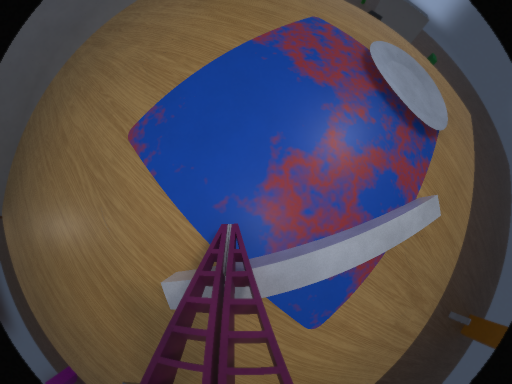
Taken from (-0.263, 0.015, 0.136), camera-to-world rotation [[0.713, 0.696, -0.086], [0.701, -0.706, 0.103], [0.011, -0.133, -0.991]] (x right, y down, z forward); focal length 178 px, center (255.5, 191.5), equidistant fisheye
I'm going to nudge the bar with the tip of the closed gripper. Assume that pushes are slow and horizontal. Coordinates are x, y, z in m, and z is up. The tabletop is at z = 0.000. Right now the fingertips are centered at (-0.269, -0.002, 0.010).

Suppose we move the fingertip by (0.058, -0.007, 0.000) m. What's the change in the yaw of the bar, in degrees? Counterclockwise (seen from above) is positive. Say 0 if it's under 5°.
21

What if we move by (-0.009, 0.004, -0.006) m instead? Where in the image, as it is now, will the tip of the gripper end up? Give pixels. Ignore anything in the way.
(226, 213)

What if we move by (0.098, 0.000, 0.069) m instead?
(363, 361)

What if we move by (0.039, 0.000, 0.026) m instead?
(272, 274)
